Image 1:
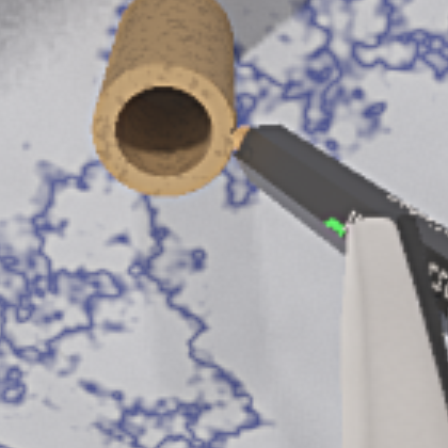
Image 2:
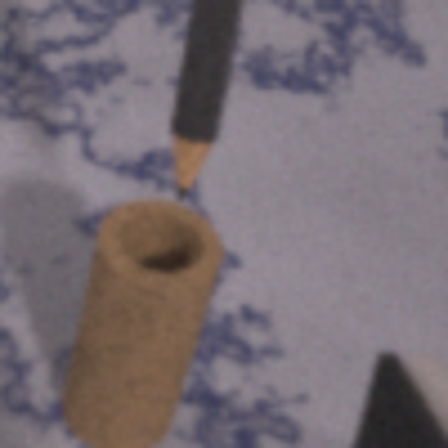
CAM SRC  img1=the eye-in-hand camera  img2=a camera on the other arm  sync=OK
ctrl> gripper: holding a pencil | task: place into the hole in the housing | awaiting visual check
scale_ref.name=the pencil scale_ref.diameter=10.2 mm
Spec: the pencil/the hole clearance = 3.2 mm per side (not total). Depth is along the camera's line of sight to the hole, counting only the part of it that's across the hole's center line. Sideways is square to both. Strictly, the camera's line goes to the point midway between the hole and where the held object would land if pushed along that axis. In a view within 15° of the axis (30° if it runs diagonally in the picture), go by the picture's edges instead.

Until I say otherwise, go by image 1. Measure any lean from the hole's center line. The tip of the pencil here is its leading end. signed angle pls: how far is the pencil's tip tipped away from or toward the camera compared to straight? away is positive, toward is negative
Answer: +8°
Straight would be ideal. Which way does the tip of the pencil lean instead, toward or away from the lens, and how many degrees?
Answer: Away from the lens, 8°
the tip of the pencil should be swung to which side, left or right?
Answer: right
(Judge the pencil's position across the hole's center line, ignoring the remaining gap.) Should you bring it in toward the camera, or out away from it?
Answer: Out away from it
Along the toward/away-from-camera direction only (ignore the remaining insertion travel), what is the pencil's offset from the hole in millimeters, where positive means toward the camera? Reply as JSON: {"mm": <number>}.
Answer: {"mm": 1.2}
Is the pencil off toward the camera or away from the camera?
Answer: toward the camera
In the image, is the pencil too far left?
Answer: No
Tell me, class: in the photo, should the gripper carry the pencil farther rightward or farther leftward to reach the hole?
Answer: It should carry it farther leftward.
